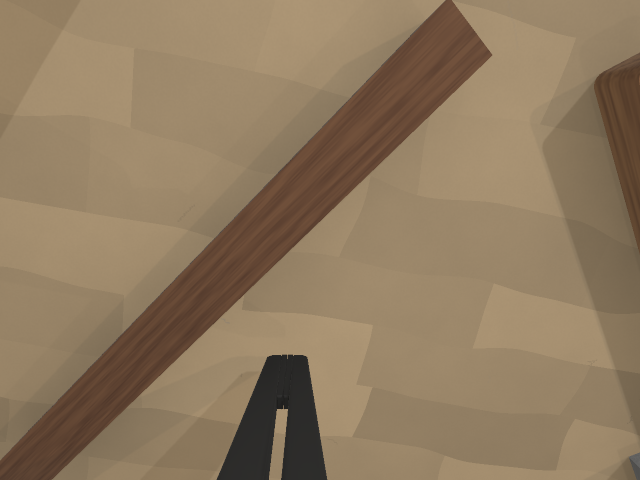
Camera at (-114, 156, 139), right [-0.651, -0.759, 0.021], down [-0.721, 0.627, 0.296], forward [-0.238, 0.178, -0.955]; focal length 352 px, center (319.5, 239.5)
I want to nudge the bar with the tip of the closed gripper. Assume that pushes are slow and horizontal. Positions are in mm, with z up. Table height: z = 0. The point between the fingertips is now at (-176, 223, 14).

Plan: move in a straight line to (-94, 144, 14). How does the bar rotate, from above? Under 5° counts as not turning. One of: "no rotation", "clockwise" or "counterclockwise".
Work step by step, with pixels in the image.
The push goes from (287, 360) to (301, 54).
In the image, it goes mostly up.
The center of mass is at (205, 287).
The push's line passes right of the center of mass.
Pushing up, right of the center of mass, turns it counterclockwise.
Answer: counterclockwise

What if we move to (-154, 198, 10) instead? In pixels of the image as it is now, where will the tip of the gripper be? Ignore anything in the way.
(298, 284)
